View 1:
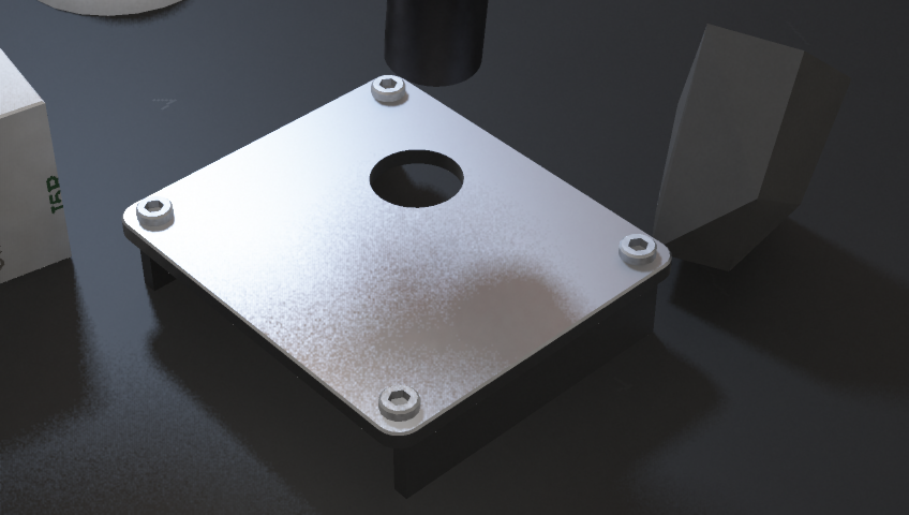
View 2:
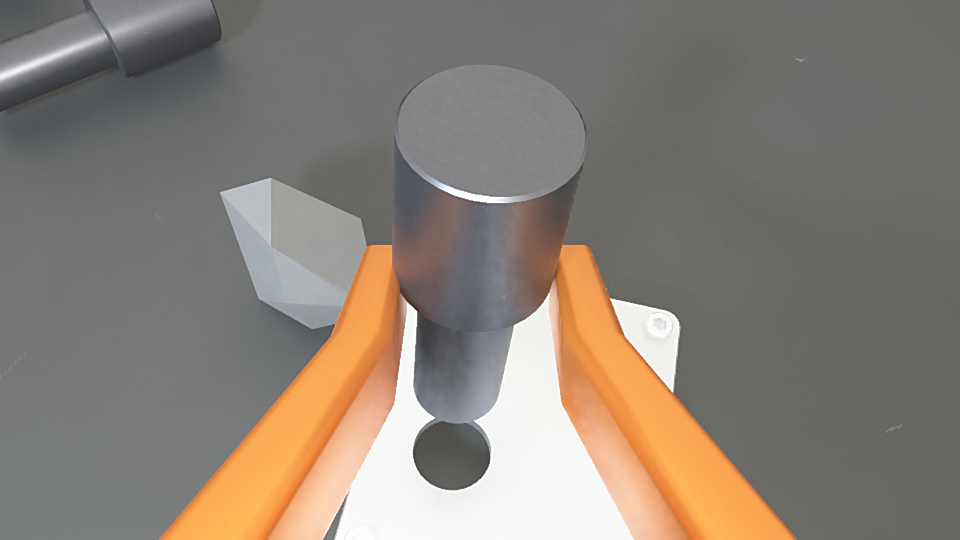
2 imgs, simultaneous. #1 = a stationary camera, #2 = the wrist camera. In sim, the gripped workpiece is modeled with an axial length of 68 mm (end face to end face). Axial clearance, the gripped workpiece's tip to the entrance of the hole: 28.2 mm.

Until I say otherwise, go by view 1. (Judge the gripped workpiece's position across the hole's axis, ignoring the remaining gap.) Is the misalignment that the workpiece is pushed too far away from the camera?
No
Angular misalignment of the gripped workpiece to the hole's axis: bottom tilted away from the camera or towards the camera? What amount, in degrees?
away, 4 degrees
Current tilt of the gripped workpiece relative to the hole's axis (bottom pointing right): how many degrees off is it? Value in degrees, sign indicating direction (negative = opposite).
-4
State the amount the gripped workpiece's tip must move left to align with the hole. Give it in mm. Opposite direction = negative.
3.2
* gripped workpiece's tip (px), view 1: (432, 55)
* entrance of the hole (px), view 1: (416, 178)
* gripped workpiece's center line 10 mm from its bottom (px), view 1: (436, 8)
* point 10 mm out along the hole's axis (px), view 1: (415, 133)
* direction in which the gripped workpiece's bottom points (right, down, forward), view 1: [-0.07, 0.71, 0.70]
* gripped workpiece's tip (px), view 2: (456, 384)
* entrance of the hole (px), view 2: (452, 451)
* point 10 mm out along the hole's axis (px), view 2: (454, 435)
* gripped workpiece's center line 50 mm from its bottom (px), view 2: (479, 216)
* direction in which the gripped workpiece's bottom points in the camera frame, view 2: [-0.09, 0.60, 0.80]
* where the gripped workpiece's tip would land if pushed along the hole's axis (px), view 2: (450, 435)
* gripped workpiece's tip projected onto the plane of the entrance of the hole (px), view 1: (434, 184)
